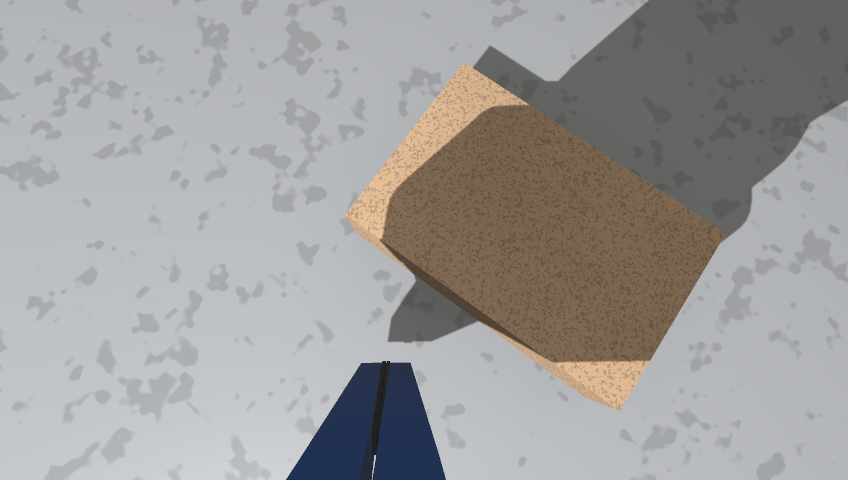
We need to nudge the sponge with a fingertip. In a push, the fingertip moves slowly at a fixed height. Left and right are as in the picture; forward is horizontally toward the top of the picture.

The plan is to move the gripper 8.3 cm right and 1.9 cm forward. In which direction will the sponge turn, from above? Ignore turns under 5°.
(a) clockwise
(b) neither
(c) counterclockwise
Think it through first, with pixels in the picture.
The push goes from [386, 370] to [630, 311].
In the picture, it goes mostly right.
The center of mass is at [525, 233].
The push's line passes below the center of mass.
Pushing right, below the center of mass, turns it counterclockwise.
Answer: c
